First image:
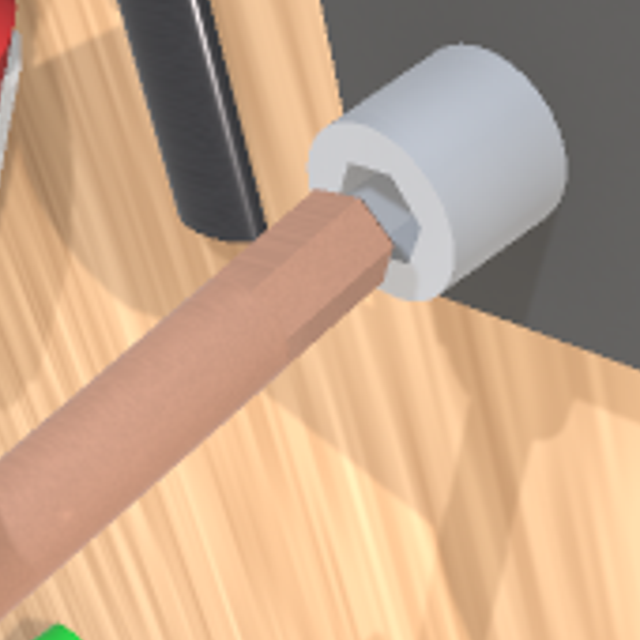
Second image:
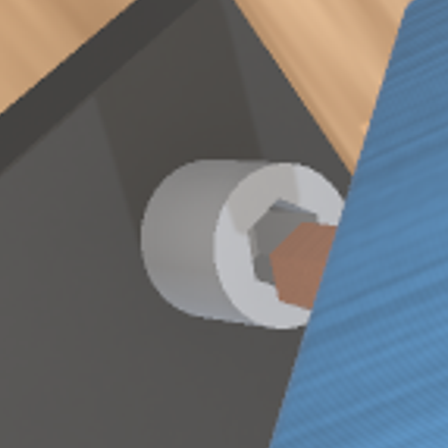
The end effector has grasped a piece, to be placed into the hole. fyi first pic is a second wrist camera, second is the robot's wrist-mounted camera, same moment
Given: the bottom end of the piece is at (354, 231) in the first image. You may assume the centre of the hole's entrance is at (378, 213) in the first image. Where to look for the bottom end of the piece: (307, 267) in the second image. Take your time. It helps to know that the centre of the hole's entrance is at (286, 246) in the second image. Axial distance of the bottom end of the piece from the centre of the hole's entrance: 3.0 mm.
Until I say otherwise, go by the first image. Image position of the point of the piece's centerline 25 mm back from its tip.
(70, 478)

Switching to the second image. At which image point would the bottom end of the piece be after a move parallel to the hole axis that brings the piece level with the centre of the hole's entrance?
(283, 264)

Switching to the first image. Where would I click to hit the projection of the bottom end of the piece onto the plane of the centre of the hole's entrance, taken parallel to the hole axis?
(389, 206)

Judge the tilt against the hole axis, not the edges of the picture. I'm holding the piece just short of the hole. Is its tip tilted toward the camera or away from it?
Away from the camera.

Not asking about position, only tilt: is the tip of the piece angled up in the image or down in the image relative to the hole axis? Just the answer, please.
up

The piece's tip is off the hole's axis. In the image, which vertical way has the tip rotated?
Up

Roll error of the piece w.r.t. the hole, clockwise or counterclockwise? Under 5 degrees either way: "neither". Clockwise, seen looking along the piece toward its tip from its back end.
neither

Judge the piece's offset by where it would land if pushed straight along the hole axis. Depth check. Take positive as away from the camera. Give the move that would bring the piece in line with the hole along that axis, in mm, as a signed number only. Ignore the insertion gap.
+1
